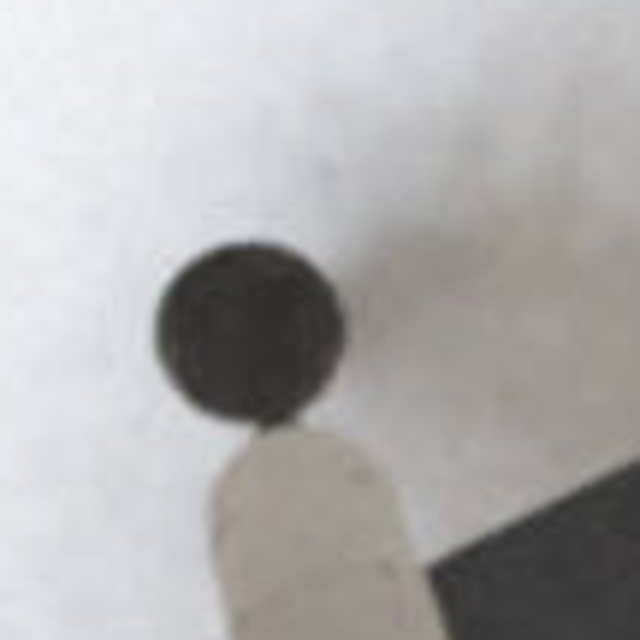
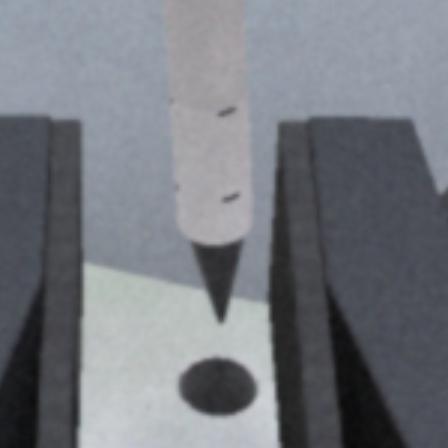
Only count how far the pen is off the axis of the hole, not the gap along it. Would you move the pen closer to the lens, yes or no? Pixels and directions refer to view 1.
Yes
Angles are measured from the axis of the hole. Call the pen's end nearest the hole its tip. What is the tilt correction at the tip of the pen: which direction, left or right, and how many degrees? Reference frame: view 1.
Right, 5.6°
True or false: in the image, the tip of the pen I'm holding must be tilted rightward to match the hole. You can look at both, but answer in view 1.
True
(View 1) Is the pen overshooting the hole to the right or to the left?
right
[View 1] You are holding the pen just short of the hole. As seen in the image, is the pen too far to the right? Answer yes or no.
Yes
